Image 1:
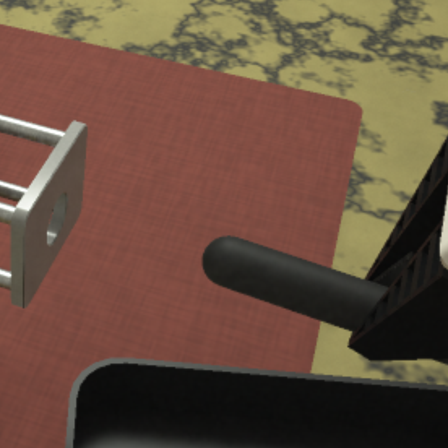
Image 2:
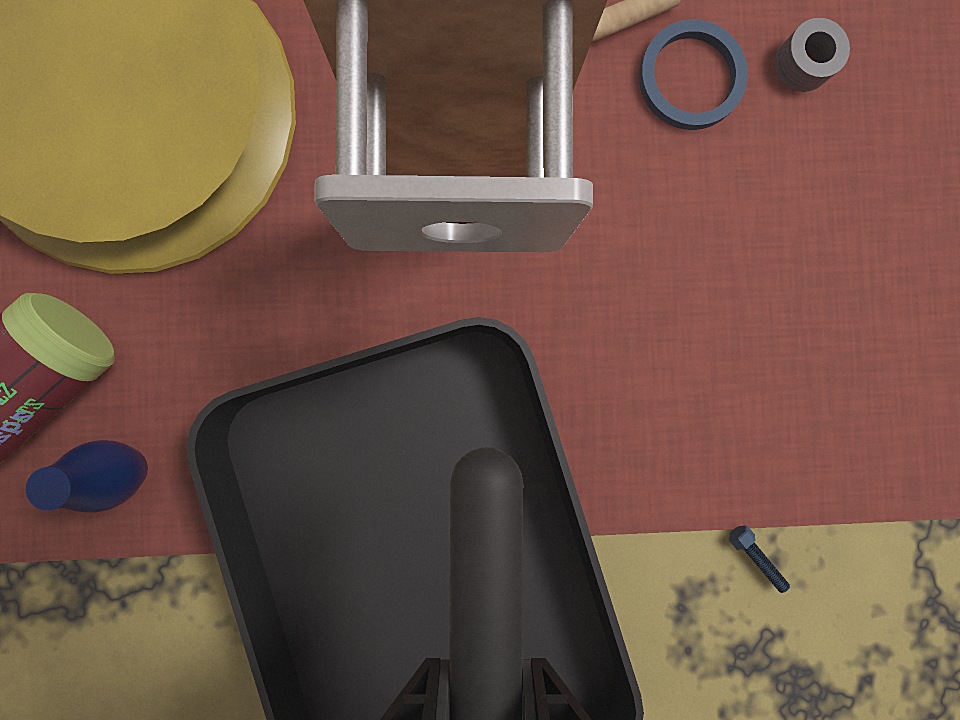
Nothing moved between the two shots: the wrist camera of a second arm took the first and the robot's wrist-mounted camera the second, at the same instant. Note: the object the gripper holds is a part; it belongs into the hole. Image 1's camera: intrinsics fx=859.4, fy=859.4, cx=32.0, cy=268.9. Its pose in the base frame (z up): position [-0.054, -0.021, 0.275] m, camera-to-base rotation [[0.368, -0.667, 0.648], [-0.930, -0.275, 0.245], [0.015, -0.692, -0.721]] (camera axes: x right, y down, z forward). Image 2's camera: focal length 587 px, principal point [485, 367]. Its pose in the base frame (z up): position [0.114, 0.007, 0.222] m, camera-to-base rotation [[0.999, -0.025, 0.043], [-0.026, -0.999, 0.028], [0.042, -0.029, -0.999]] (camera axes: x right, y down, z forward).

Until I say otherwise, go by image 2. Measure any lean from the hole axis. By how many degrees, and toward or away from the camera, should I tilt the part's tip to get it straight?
3 degrees, away from the camera.
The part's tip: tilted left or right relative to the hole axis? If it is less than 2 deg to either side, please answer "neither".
neither
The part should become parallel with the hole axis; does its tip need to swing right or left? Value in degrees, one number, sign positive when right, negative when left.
0
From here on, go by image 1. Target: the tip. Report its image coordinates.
[203, 253]
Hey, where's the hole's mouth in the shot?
[57, 219]
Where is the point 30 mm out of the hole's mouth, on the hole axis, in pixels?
[159, 249]
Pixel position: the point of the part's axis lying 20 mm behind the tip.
[275, 277]
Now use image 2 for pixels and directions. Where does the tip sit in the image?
[486, 448]
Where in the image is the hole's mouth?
[460, 233]
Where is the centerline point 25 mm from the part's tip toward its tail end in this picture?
[486, 577]
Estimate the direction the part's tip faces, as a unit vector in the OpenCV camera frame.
[0.00, -1.00, -0.02]
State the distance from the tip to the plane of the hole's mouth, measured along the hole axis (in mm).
41.2 mm
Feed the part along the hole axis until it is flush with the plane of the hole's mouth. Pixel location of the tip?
[486, 235]
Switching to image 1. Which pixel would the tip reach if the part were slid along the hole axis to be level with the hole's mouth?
[63, 211]
